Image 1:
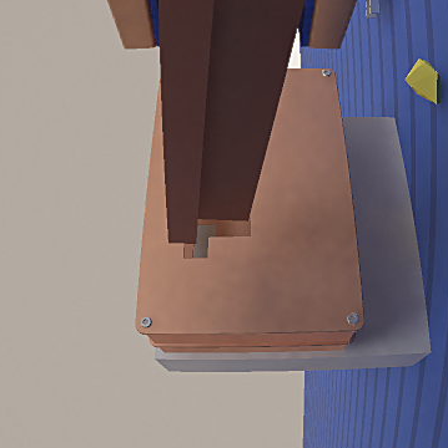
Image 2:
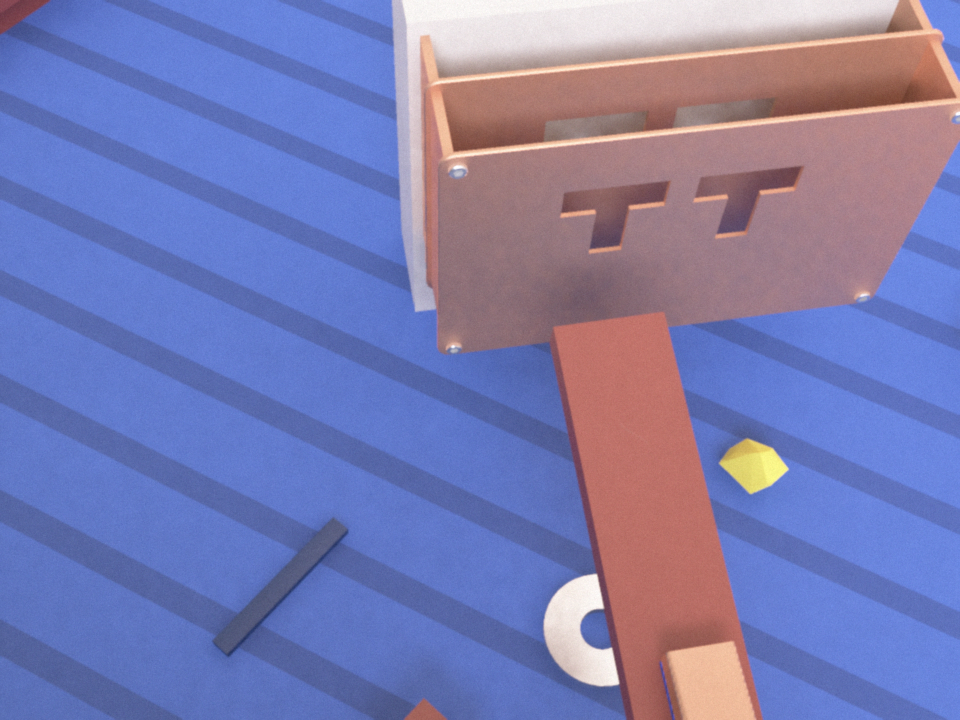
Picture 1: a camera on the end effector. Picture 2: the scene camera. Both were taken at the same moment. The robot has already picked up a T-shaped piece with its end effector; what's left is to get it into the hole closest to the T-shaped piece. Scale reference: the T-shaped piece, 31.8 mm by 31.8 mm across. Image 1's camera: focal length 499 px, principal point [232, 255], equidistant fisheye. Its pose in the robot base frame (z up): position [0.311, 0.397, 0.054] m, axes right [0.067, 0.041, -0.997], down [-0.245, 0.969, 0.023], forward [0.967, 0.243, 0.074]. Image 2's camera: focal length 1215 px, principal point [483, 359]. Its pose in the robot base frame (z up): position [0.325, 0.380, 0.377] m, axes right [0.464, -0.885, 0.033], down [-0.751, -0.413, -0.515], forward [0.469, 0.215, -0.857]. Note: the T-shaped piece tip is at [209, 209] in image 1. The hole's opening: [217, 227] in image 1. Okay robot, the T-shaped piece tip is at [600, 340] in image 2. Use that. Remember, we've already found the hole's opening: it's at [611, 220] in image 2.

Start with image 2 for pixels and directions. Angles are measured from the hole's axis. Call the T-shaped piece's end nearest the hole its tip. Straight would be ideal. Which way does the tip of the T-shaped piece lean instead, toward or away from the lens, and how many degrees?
Toward the lens, 9°
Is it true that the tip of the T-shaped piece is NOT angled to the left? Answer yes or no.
yes
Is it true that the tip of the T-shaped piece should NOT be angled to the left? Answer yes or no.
no
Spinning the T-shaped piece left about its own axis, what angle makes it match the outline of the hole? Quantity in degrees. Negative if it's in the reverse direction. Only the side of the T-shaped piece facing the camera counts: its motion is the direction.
0
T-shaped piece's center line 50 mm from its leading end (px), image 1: [217, 135]
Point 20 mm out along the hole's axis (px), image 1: [212, 208]
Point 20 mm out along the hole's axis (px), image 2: [625, 272]
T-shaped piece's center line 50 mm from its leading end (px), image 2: [637, 505]
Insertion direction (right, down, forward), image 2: [-0.17, -0.85, 0.50]
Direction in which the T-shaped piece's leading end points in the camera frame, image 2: [-0.17, -0.92, 0.35]
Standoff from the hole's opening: 41.7 mm
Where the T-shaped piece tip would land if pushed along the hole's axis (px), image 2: [571, 227]
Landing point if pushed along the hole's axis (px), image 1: [219, 250]
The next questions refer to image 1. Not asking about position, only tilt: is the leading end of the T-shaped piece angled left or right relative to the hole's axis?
Left
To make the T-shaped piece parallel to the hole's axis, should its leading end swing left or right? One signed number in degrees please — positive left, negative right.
-9
